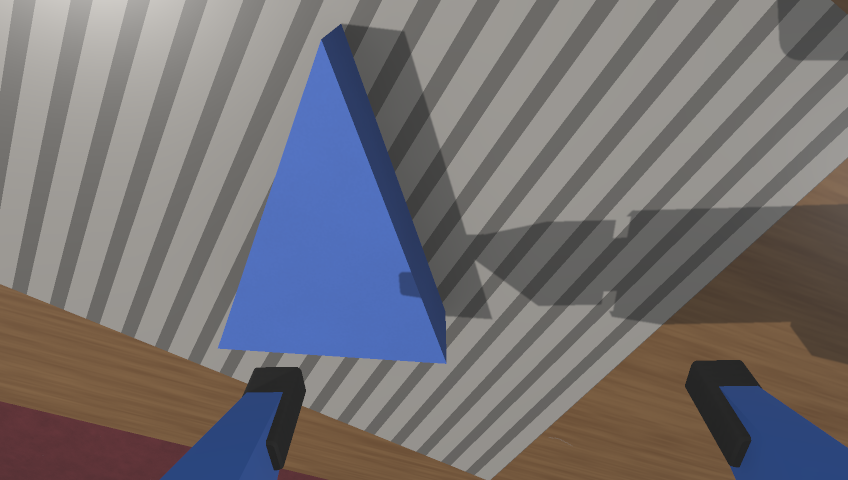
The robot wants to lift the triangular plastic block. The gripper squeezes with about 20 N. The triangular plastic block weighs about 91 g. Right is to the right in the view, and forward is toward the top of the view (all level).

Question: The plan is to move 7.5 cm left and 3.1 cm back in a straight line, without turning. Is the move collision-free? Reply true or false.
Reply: true
